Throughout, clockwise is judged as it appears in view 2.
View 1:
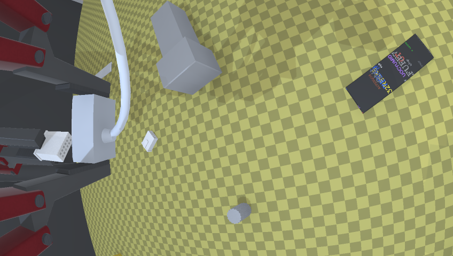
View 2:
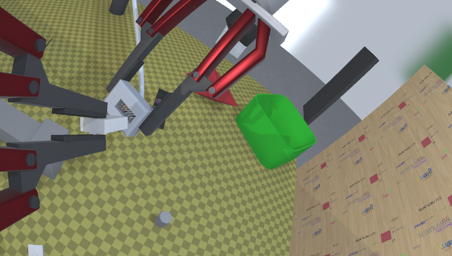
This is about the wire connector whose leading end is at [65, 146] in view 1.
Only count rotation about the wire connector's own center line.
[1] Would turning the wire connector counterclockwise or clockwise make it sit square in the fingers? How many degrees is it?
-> 3 degrees counterclockwise
